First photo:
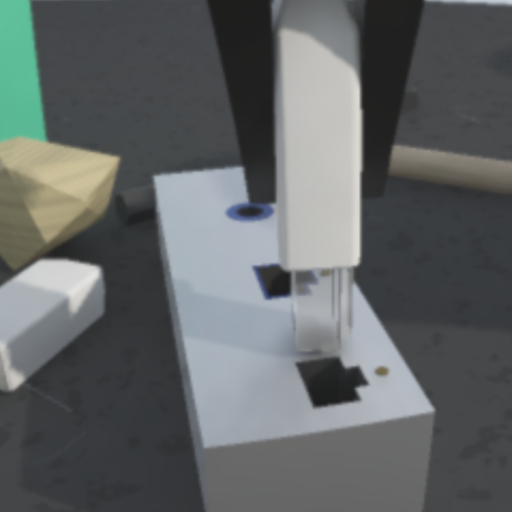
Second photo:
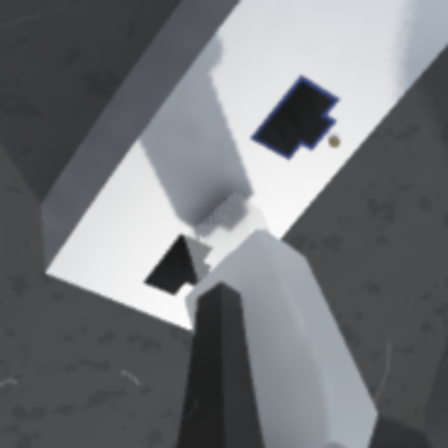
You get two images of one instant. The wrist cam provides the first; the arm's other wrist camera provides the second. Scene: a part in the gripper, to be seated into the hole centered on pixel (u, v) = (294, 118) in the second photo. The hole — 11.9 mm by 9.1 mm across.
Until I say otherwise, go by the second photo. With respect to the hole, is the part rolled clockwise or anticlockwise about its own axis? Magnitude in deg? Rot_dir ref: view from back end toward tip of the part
Clockwise, 9°

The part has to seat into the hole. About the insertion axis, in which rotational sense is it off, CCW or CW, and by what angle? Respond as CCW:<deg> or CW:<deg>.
CW:9

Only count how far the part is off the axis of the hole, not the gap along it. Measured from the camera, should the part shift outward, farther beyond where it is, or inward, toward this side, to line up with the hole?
Inward

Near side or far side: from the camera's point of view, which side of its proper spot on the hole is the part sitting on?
Far side
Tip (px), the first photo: [315, 331]
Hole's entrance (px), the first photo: [281, 279]
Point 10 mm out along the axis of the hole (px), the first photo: [279, 229]
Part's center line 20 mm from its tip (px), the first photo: [314, 215]
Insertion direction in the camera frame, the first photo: [0.06, 0.94, 0.33]
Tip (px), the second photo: [223, 223]
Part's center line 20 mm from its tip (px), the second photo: [251, 299]
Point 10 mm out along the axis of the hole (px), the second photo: [312, 150]
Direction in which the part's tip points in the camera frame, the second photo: [-0.27, -0.68, 0.68]
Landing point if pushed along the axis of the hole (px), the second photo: [221, 218]
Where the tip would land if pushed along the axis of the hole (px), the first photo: [315, 339]
